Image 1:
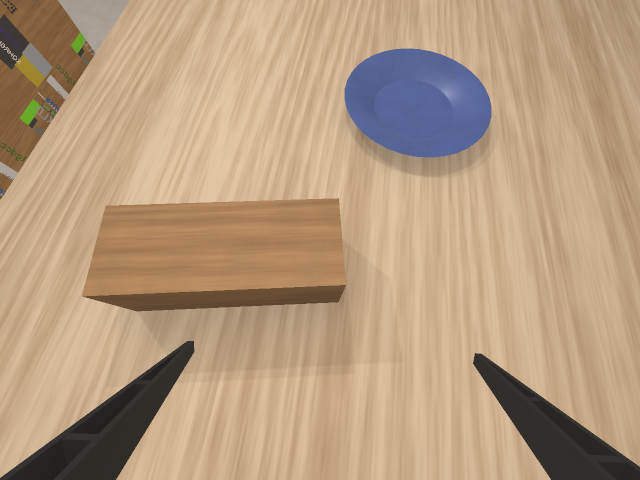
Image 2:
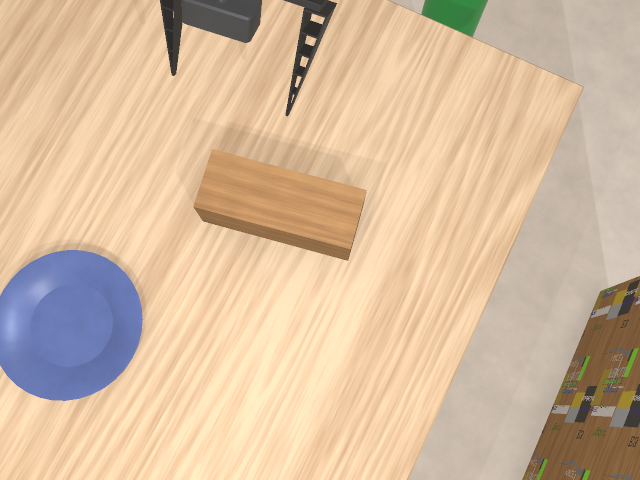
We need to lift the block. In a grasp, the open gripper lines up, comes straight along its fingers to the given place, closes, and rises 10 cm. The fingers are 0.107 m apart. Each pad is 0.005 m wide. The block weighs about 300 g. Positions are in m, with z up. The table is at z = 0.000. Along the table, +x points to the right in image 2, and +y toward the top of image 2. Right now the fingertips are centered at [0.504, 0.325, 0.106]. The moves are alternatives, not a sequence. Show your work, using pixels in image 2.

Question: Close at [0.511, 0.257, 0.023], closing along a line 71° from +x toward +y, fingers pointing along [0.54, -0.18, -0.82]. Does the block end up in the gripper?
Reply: Open fingertips: [227, 243] and [264, 144]
Their height above the table: 0.023 m
Way in: clear.
The fingers overlap it by 0.042 m from their tips.
Width at the pads: 0.059 m
Once gripped, the pads press on it head-on.
Weight: about 300 g
Center of mass: [281, 206]
The pads can hold that.
Answer: Yes.

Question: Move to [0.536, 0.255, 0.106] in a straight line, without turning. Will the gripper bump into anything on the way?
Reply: Path of the gripper's tip: [230, 94] to [264, 168]
Height above the table: 0.106 m to 0.106 m
Nothing is in the way.
Answer: No.

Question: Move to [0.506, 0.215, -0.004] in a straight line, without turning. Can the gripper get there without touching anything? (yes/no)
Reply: Path of the gripper's tip: [230, 94] to [242, 241]
Height above the table: 0.106 m to -0.004 m
After 0.070 m, a finger hits the block at [291, 183].
Answer: no

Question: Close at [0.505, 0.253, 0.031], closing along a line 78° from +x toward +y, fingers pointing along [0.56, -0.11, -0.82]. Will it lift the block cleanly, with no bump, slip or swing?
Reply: Open fingertips: [226, 247] and [251, 144]
Their height above the table: 0.031 m
Way in: clear.
The fingers overlap it by 0.032 m from their tips.
Width at the pads: 0.059 m
Once gripped, the pads press on it head-on.
Weight: about 300 g
Center of mass: [281, 206]
The pads can hold that.
Answer: Yes.

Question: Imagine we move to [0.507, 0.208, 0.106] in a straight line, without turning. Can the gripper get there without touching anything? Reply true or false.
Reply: Path of the gripper's tip: [230, 94] to [230, 221]
Height above the table: 0.106 m to 0.106 m
Nothing is in the way.
Answer: true
